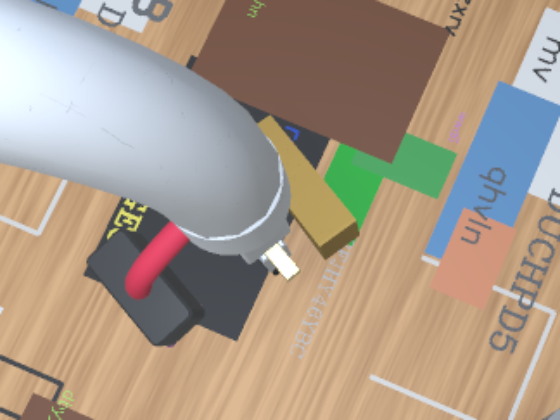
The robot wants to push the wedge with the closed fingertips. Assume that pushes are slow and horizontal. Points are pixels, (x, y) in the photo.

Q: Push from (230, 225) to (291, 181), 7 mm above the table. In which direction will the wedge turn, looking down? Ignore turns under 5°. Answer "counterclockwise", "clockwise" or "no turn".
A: clockwise

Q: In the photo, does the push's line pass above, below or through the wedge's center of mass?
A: Above it

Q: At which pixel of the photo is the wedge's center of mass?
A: (308, 199)

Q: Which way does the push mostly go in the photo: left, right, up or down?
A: right
